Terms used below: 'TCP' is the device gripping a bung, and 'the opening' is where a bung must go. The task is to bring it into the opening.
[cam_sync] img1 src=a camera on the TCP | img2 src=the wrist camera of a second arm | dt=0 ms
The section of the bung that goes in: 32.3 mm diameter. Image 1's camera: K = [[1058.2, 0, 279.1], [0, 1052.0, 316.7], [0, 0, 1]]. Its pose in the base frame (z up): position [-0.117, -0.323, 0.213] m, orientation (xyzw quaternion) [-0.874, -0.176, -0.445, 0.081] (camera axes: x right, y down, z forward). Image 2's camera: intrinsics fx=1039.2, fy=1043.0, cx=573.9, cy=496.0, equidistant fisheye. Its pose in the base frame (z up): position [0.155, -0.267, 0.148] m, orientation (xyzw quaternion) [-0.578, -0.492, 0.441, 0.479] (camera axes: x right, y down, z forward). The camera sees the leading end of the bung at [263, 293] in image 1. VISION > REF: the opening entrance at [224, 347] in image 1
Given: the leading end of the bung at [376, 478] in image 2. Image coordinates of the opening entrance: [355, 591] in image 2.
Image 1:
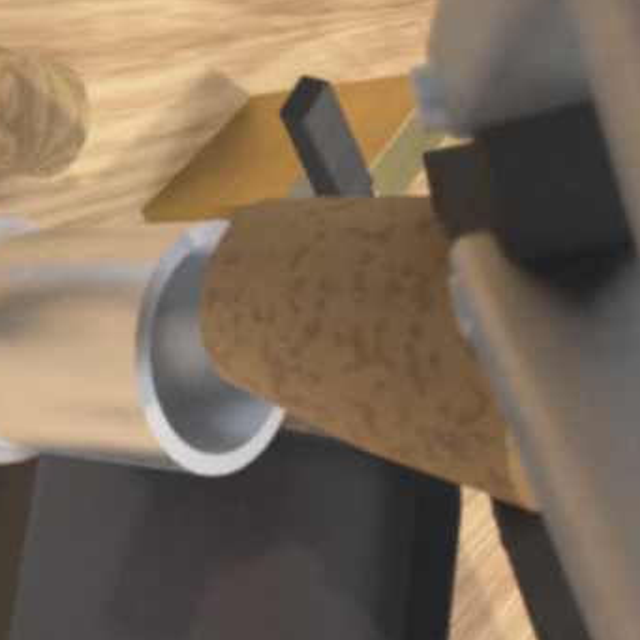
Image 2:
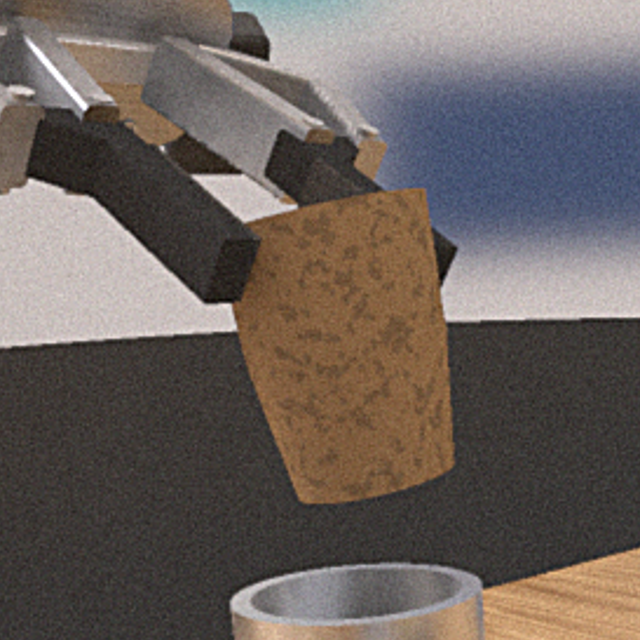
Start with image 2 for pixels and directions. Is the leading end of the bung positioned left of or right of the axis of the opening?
right
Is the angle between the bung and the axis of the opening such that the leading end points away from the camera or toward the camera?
away
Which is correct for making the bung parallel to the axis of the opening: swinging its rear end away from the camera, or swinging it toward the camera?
away
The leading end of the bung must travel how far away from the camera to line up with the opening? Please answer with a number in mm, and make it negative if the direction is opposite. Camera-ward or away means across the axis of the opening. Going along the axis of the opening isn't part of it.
-13
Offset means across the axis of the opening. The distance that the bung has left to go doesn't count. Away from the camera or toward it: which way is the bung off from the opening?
away
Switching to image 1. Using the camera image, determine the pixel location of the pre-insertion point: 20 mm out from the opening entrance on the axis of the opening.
[334, 352]
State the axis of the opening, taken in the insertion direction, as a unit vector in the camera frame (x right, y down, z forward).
[-0.81, -0.02, 0.59]
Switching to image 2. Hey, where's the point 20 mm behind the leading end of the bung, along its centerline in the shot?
[349, 357]
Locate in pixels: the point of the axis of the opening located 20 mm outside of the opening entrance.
[346, 460]
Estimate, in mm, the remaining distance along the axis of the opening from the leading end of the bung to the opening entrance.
15 mm
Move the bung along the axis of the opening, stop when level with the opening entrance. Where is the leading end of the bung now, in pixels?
[382, 571]
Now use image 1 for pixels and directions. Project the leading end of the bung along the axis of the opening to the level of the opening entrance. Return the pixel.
[177, 293]
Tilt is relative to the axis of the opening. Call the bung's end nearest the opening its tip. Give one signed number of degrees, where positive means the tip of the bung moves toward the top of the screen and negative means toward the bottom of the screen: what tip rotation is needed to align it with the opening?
-10
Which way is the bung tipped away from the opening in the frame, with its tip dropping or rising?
rising
